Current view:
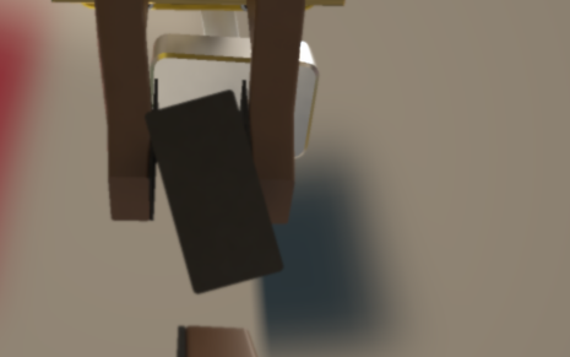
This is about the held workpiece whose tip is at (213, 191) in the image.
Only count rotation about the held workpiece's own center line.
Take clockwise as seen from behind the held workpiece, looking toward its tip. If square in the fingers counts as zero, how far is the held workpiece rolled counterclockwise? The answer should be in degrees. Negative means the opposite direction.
-17
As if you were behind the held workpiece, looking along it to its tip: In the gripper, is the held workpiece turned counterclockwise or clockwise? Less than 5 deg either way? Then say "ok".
Clockwise
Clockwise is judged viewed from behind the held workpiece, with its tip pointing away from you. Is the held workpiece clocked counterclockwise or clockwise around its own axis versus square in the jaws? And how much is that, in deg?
17 deg clockwise
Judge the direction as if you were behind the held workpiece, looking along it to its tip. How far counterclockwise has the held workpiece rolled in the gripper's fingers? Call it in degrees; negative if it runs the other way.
-17
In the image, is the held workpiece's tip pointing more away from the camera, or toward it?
Toward
